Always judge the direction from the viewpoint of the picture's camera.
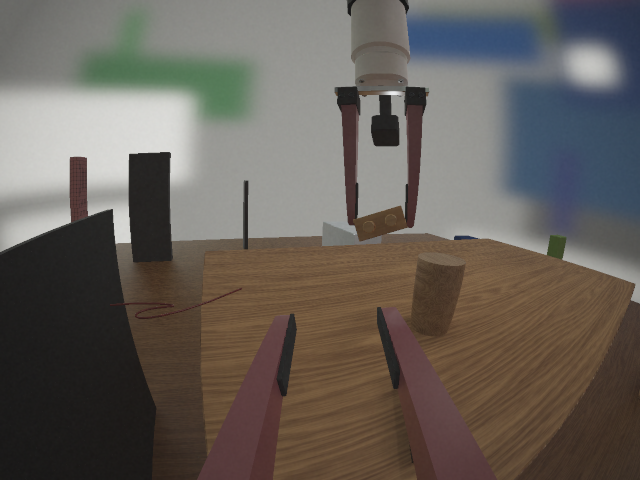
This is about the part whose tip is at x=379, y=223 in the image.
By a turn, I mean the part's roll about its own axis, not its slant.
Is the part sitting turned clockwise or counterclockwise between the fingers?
counterclockwise
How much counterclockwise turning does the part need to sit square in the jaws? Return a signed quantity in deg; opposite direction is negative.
-18.8
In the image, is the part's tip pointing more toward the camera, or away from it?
toward
